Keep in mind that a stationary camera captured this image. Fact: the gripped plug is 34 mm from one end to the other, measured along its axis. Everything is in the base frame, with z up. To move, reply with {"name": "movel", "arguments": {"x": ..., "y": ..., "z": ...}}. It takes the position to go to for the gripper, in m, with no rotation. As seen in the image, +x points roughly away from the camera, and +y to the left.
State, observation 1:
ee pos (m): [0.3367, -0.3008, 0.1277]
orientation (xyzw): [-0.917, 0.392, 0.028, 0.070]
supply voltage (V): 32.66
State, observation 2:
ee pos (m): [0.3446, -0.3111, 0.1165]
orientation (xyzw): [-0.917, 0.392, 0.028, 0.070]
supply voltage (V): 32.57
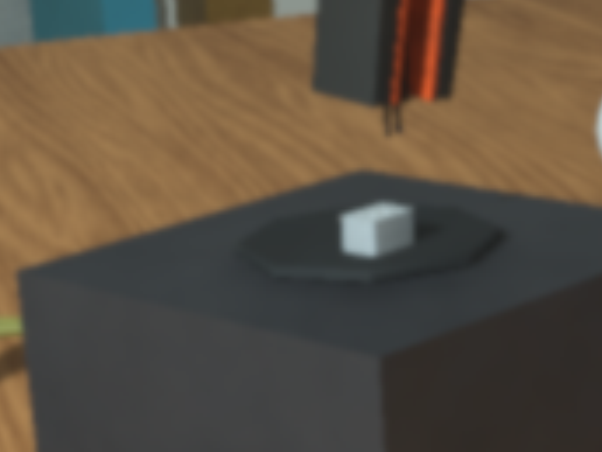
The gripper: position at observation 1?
[0.3367, -0.3008, 0.1277]
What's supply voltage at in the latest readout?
32.57 V
